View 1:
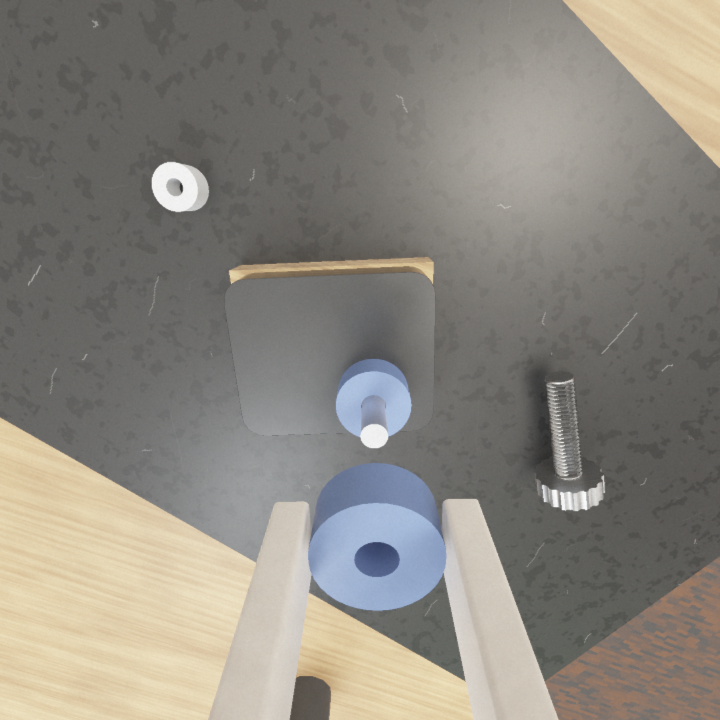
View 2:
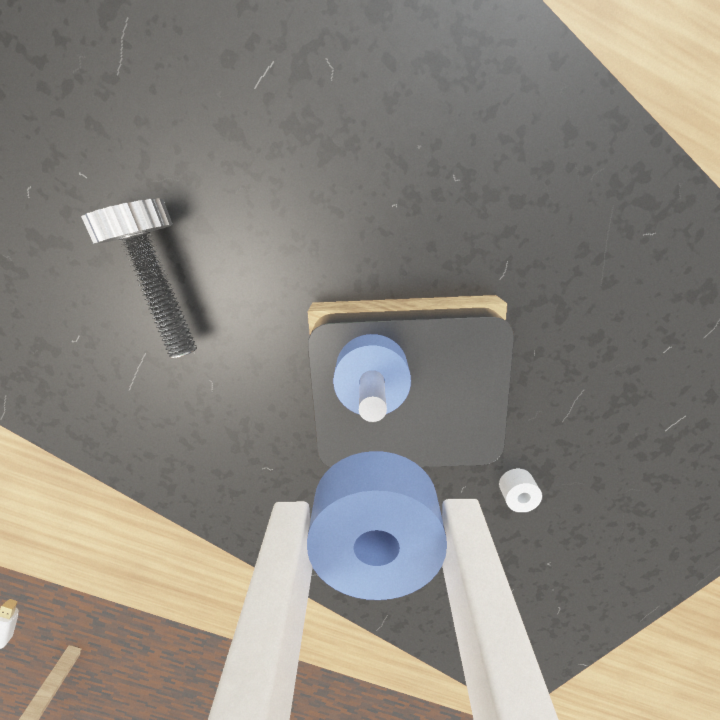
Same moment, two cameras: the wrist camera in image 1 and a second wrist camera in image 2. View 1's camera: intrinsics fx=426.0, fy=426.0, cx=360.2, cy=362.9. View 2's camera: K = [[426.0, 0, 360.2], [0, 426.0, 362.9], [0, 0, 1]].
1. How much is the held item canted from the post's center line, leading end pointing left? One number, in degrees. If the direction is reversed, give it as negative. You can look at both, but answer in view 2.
0
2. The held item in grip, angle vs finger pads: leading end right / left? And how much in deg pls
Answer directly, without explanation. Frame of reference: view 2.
0°
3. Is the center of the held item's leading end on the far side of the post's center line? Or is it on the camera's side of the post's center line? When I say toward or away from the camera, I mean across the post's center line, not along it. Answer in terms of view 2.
Far side
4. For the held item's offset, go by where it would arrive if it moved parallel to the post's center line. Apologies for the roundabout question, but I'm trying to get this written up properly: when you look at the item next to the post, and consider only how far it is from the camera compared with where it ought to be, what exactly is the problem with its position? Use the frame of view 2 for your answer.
It's too far from the camera
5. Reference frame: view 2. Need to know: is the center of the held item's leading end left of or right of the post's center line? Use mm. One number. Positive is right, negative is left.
0
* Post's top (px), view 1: (374, 436)
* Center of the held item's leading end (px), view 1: (375, 513)
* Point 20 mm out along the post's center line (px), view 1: (375, 463)
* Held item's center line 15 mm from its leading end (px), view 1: (376, 552)
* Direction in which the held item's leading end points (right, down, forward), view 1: [0.02, -0.35, 0.94]
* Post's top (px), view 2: (372, 409)
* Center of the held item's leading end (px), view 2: (375, 503)
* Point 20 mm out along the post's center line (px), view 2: (373, 434)
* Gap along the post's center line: 52 mm
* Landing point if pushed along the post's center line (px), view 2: (373, 418)
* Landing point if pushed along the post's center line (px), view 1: (373, 427)
